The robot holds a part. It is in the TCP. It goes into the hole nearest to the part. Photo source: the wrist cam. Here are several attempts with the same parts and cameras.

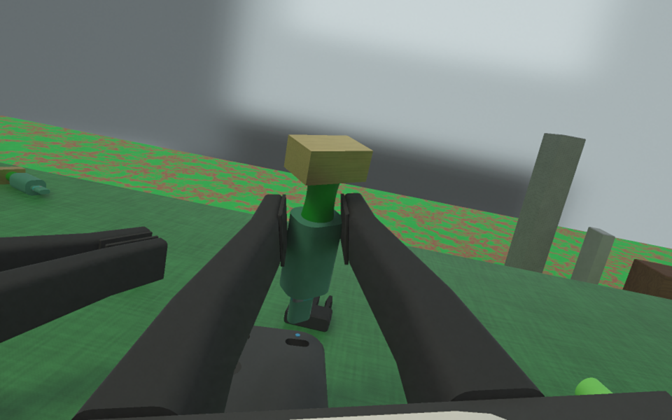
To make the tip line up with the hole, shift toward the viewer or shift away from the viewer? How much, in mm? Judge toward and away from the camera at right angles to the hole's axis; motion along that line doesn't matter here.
away, 1.7 mm
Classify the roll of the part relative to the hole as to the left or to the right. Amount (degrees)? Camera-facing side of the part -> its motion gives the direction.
right, 30 degrees
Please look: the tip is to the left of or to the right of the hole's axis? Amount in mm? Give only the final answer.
left, 1.4 mm
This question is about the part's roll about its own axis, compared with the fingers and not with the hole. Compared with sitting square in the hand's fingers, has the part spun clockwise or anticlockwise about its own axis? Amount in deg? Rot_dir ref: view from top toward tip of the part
anticlockwise, 29 degrees
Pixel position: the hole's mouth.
(297, 342)
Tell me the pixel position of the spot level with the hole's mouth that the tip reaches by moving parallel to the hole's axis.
(293, 344)
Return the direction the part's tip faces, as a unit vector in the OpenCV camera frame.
[-0.19, 0.89, 0.42]

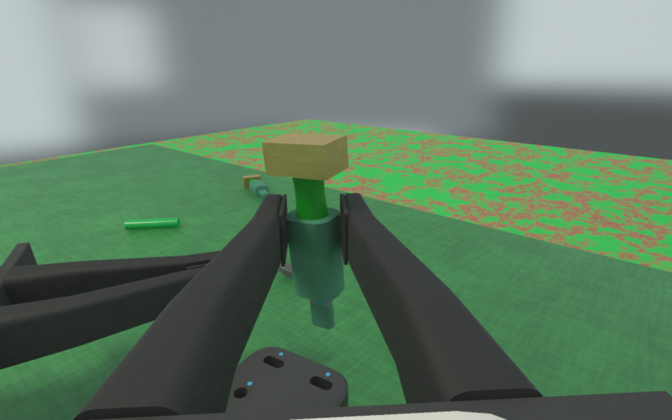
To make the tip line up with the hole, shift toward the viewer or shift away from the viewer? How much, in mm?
toward, 5.8 mm
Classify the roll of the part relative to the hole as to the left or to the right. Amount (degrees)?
right, 2 degrees
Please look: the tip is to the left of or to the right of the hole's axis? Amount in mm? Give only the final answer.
right, 1.7 mm
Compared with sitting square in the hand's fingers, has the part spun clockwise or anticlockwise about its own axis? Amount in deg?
clockwise, 32 degrees
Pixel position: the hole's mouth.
(321, 383)
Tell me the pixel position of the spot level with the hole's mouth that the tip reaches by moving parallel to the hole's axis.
(324, 372)
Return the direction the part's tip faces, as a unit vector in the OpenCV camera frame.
[0.07, 0.93, 0.37]

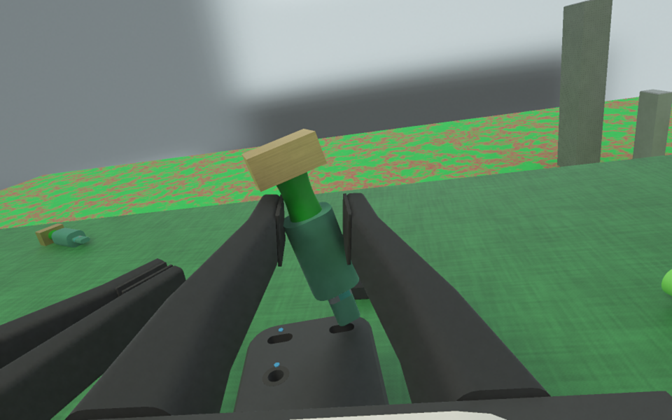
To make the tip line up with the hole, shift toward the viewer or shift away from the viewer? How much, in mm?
toward, 1.1 mm
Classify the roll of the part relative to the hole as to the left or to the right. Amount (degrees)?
right, 16 degrees
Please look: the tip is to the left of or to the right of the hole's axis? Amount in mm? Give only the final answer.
right, 3.7 mm
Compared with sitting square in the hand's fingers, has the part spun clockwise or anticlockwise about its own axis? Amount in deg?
anticlockwise, 16 degrees
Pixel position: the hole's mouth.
(341, 328)
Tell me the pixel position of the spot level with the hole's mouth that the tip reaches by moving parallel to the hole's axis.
(350, 324)
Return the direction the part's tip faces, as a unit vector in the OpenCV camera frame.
[0.33, 0.88, 0.34]

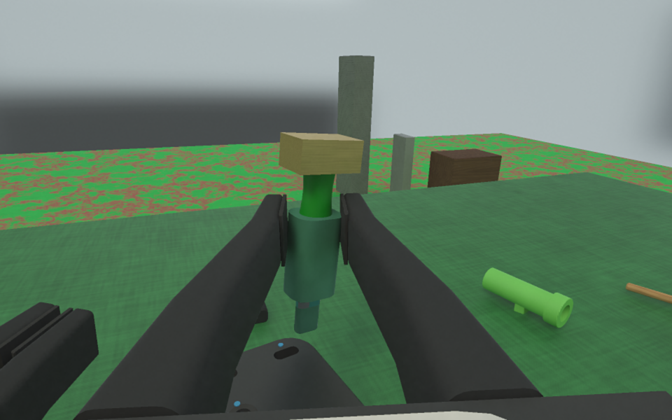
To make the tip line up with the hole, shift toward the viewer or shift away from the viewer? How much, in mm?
toward, 2.8 mm
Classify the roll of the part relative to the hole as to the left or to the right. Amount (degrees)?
right, 1 degree
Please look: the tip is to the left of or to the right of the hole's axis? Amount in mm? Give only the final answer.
right, 7.7 mm
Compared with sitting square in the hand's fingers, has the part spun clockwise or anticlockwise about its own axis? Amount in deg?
anticlockwise, 30 degrees
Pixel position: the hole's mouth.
(286, 352)
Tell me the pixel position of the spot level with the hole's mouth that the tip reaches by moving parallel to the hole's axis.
(305, 347)
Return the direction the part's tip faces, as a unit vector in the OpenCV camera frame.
[-0.10, 0.95, 0.28]

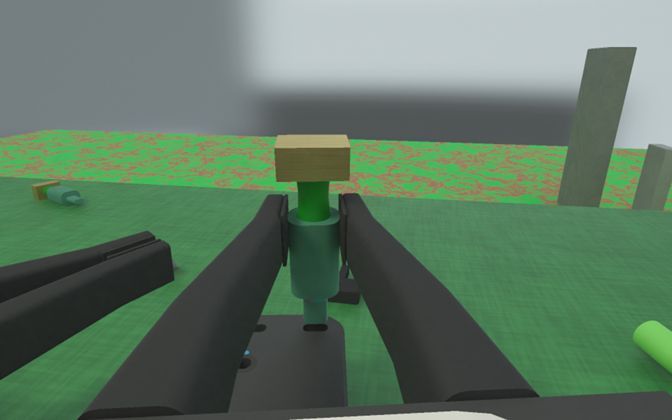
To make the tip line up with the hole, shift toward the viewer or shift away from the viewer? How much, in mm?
toward, 2.5 mm
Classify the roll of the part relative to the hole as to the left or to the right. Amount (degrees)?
right, 3 degrees
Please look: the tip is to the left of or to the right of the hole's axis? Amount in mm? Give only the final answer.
right, 0.1 mm
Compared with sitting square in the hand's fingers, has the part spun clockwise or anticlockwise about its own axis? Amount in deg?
0 degrees
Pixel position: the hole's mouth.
(315, 327)
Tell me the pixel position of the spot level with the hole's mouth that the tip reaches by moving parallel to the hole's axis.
(315, 323)
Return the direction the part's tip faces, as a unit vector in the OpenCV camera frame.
[-0.01, 0.90, 0.43]

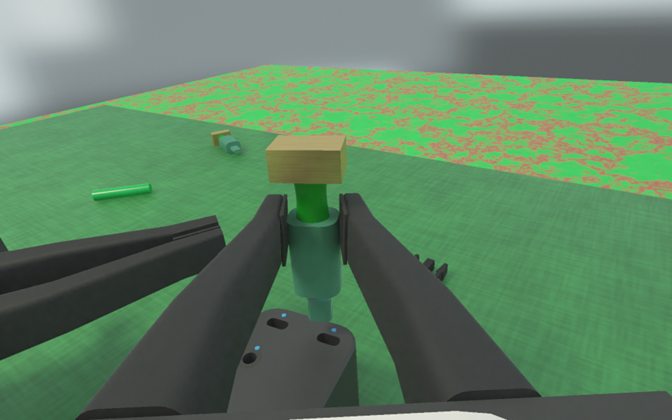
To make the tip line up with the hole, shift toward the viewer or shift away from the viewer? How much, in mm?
toward, 4.7 mm
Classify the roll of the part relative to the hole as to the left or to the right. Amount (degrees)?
right, 18 degrees
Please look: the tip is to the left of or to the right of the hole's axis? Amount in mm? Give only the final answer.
left, 2.3 mm
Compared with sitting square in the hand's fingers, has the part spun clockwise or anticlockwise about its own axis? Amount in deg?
clockwise, 11 degrees
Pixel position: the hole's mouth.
(328, 339)
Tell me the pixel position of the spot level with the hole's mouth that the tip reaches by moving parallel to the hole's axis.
(322, 331)
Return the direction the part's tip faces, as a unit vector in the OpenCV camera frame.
[0.04, 0.89, 0.46]

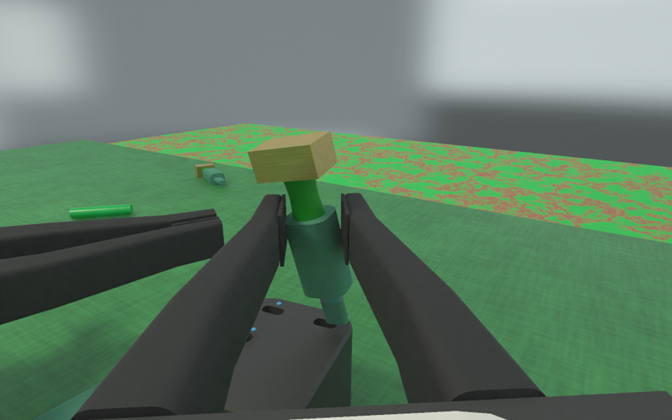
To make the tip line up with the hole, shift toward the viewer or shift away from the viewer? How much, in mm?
away, 3.3 mm
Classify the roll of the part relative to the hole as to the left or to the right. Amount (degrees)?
left, 1 degree
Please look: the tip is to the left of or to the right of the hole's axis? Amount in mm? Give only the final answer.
right, 5.2 mm
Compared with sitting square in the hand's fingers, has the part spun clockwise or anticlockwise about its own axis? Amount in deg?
clockwise, 27 degrees
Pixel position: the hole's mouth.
(325, 323)
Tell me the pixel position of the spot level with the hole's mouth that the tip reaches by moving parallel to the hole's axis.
(337, 328)
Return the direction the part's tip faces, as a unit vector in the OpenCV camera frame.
[0.21, 0.90, 0.38]

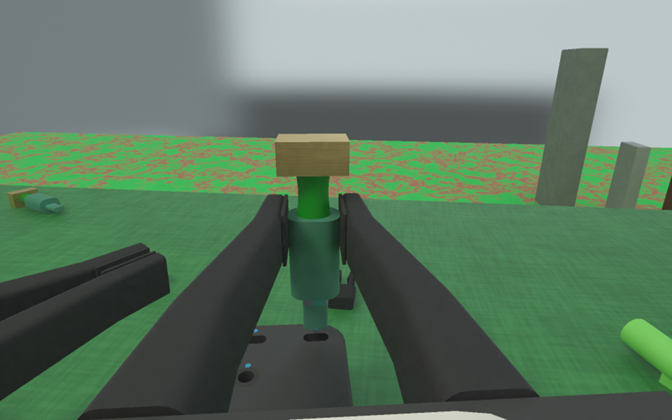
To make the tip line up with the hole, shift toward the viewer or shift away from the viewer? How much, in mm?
0.0 mm
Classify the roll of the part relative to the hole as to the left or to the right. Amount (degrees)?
0 degrees
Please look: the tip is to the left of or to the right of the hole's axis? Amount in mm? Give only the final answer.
0.0 mm
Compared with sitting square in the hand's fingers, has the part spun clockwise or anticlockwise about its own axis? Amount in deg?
0 degrees
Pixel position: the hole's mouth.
(315, 337)
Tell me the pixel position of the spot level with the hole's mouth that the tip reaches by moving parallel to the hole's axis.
(315, 337)
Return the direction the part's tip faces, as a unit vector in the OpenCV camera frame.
[-0.01, 0.94, 0.34]
